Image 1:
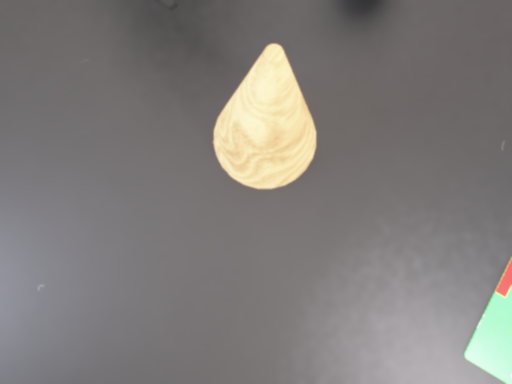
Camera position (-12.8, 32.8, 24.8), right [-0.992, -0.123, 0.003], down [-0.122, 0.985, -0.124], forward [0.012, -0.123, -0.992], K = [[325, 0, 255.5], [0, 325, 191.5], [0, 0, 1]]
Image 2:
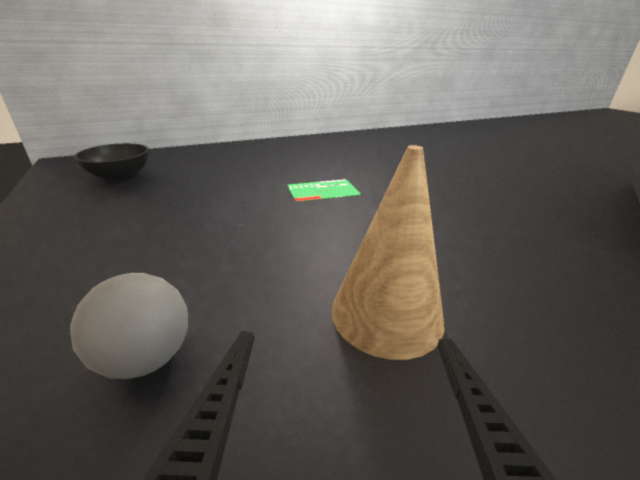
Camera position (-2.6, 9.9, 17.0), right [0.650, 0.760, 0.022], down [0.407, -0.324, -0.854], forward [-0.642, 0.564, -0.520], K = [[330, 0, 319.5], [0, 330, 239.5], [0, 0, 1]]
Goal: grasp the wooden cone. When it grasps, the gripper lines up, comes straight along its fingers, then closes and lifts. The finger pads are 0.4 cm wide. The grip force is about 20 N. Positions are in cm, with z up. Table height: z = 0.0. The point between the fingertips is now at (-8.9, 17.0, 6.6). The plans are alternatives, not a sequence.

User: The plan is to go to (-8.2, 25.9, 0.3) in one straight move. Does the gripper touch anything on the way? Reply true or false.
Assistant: true

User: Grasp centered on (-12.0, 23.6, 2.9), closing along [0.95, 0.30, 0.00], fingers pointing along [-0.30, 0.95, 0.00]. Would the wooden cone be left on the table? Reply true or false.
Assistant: true

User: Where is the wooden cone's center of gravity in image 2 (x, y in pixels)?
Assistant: (393, 277)

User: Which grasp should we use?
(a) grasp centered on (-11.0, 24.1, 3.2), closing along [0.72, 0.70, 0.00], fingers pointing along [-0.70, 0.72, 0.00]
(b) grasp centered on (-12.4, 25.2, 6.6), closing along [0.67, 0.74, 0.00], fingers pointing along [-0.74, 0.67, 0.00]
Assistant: (b)

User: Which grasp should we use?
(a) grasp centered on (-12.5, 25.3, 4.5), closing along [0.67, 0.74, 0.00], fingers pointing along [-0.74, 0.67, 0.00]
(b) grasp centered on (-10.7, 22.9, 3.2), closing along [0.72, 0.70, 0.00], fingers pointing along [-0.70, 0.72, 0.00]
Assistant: (a)

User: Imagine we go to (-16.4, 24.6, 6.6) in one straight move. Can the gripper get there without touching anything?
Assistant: No
